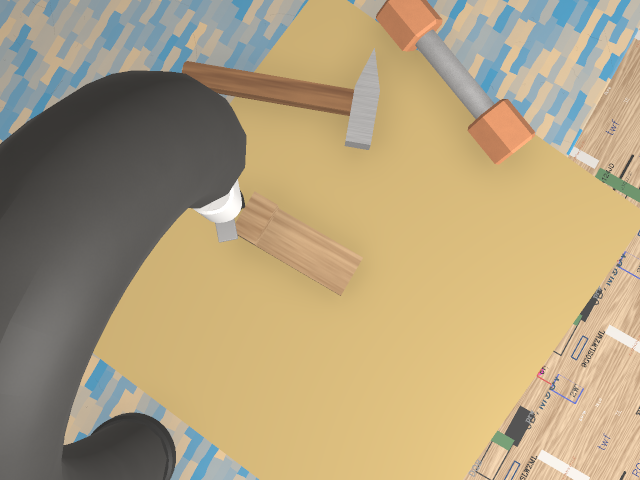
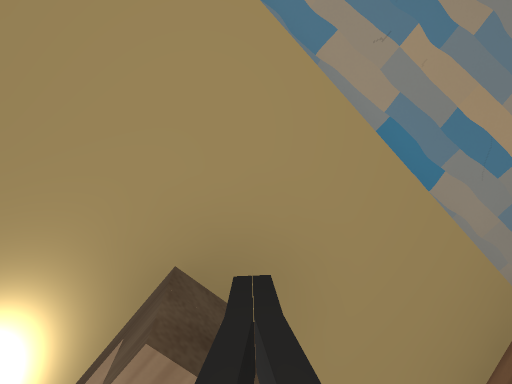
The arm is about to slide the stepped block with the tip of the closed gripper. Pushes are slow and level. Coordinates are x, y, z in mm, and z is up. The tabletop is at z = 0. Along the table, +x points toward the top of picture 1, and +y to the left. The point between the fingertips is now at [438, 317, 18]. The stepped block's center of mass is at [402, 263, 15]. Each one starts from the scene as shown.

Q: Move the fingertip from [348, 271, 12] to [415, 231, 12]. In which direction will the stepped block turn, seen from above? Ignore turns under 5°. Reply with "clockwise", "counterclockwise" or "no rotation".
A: counterclockwise

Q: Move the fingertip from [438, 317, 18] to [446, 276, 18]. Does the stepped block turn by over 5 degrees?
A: Yes
